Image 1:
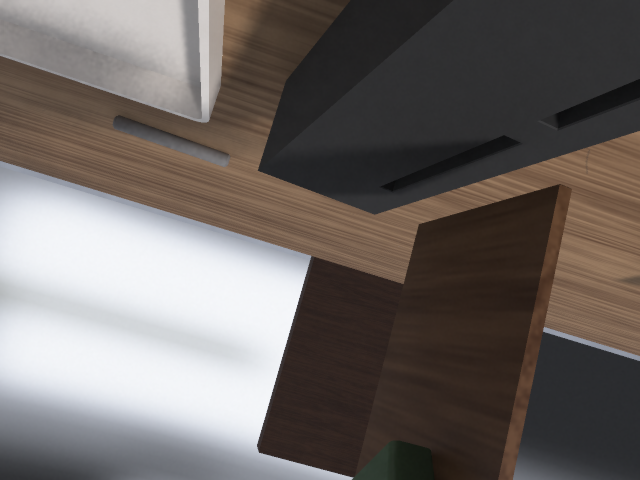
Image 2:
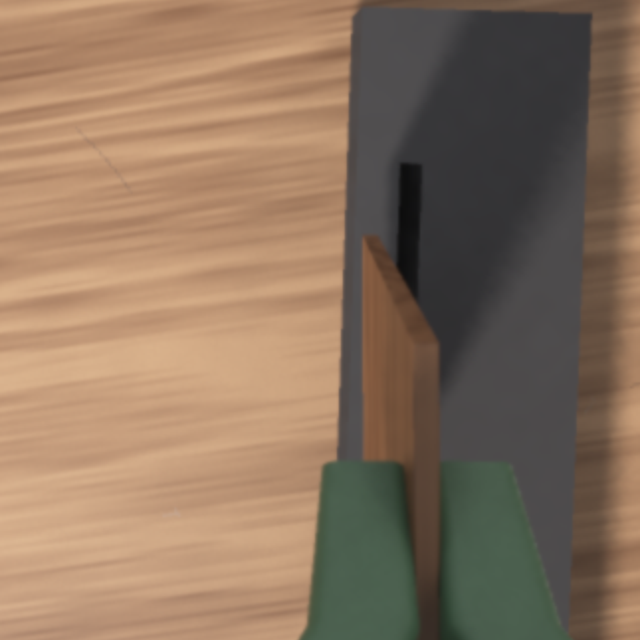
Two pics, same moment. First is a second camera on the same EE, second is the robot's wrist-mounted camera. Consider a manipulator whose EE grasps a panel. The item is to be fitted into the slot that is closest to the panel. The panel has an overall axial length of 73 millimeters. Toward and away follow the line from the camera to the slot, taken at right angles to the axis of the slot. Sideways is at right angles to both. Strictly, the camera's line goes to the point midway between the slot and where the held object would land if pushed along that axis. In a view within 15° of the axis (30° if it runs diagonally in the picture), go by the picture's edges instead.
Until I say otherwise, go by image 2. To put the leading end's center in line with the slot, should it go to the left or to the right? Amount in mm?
right, 10.3 mm
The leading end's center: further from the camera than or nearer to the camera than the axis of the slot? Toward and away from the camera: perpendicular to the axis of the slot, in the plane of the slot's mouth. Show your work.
Image 2: leading end at (370, 389), slot at (406, 315)
Image 1: leading end at (480, 209), slot at (437, 169)
Let g be the gap along the axis, d the offset away from image 2's camera, and s the offset to the right in image 2
s ≈ -10.3 mm
In image 2 it looks 8.5 mm out along the axis: 0.25 g + 0.96 d + 0.11 s = 8.5
In image 1 it looks 6.4 mm out along the axis: 0.94 g - 0.35 d - 0.03 s = 6.4
Solving: g = 9.3 mm, d = 7.6 mm
Answer: further
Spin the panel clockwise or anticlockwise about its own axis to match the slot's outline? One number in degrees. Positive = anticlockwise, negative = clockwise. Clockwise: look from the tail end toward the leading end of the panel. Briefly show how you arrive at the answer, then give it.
Across its leading end, its midline runs from (362, 389) to (378, 389)
Matched to the slot, that would run from (362, 388) to (378, 389)
So it's rolled about 2° anticlockwise
Answer: -2
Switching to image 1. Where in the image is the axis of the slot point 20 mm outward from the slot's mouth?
(417, 250)
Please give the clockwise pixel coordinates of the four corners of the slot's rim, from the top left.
(380, 187), (504, 135), (521, 143), (392, 192)
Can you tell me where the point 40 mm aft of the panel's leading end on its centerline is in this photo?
(437, 393)
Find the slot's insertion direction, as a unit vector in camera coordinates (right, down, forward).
[0.27, -0.94, 0.19]
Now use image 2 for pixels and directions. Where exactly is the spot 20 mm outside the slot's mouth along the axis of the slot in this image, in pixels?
(420, 343)
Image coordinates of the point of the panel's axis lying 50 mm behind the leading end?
(402, 511)
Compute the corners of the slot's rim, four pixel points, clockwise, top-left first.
(400, 163), (422, 164), (411, 465), (389, 464)
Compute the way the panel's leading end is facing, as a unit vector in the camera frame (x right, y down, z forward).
[0.04, -0.02, 1.00]
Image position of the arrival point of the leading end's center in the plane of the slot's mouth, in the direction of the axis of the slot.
(366, 373)
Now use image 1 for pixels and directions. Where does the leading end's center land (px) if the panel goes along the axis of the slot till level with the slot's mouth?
(489, 170)
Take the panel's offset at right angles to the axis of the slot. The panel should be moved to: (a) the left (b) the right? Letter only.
a
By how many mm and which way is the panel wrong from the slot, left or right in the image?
11.2 mm right
